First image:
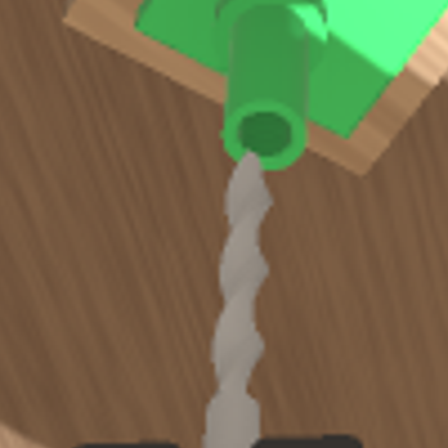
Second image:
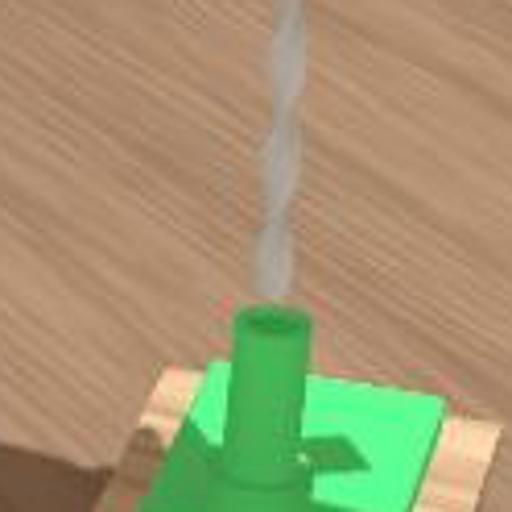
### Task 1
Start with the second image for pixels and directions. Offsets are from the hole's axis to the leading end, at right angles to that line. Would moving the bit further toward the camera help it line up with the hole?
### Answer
No

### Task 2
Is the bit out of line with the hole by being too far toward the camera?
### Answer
Yes

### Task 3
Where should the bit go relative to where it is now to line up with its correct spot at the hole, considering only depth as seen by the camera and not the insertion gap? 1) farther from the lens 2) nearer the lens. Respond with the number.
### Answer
1

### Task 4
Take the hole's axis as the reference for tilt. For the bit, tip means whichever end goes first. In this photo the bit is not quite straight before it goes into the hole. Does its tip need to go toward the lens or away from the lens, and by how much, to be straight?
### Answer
Away from the lens, 3°

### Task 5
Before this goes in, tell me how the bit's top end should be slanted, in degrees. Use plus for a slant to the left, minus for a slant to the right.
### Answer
-2°

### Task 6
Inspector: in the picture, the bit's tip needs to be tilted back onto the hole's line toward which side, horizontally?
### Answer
Left

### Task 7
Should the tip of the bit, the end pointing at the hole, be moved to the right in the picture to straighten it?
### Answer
No
